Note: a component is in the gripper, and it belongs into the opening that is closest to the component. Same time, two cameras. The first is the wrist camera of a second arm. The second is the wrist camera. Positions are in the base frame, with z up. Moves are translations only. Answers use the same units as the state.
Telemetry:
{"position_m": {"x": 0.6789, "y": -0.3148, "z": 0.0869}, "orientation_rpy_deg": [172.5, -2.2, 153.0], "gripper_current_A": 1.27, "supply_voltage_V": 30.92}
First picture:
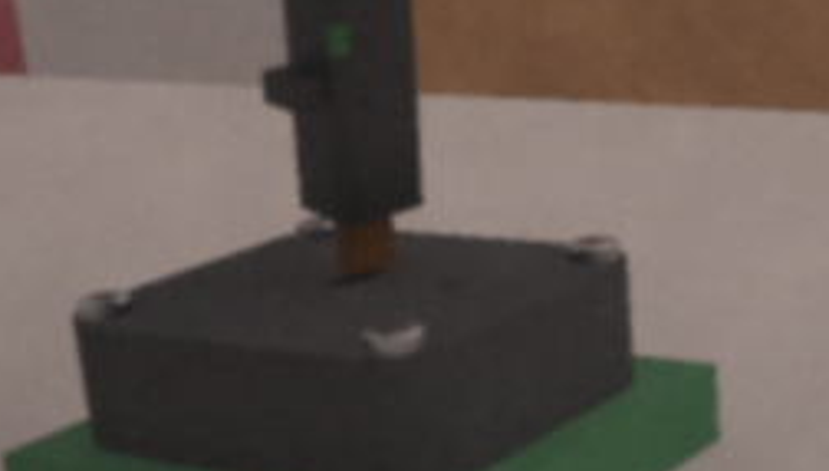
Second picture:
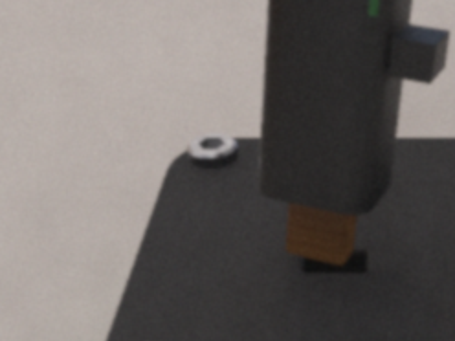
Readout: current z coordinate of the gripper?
0.0869
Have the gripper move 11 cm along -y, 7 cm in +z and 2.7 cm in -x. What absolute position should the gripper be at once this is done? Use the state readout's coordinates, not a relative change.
{"x": 0.6519, "y": -0.4248, "z": 0.1569}
